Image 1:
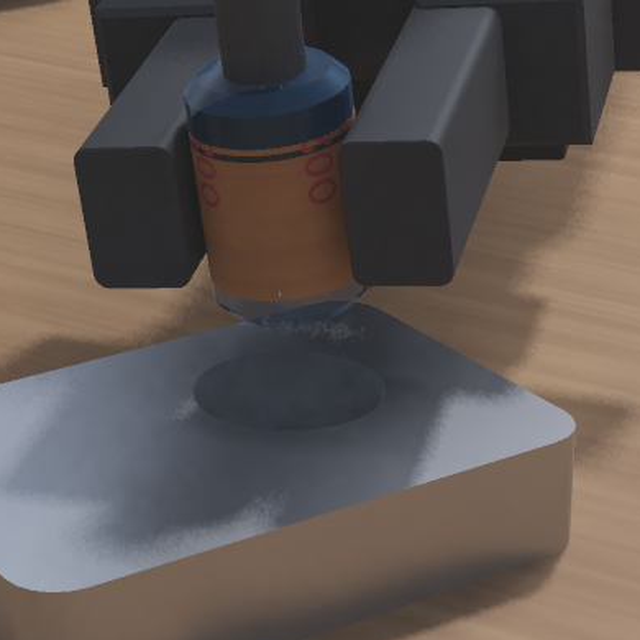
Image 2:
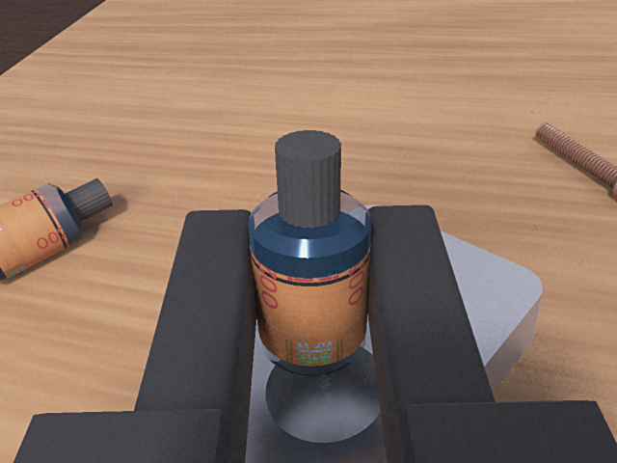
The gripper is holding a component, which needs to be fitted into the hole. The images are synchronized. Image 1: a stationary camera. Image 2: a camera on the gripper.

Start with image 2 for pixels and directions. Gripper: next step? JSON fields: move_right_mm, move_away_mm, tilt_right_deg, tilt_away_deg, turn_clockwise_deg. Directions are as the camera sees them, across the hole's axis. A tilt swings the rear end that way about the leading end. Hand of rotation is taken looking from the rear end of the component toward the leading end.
{"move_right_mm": 1.0, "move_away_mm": -1.2, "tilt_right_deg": -6, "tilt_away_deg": -4, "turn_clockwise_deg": 0}
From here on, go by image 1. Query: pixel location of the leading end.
(295,297)
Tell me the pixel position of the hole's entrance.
(288,389)
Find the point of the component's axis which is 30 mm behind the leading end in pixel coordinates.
(265,75)
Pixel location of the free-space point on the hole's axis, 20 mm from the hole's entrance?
(287,245)
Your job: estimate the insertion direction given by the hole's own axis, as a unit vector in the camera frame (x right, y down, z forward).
[0.00, 0.90, 0.44]
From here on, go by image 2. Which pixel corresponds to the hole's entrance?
(325,386)
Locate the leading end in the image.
(312,341)
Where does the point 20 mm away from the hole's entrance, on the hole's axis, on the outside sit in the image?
(315,323)
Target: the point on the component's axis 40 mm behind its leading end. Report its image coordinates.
(308,160)
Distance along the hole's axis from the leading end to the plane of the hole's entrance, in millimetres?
13.5 mm
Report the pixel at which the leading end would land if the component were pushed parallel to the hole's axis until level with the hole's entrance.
(320,383)
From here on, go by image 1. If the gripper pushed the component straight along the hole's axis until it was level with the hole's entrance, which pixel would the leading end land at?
(295,393)
